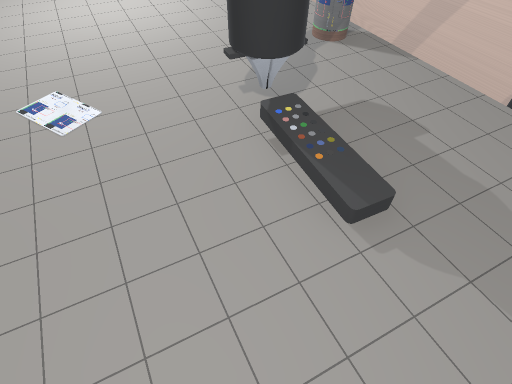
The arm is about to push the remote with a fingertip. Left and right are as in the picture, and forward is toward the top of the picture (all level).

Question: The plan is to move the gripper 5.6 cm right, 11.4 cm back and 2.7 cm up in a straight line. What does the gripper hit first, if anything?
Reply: Nothing
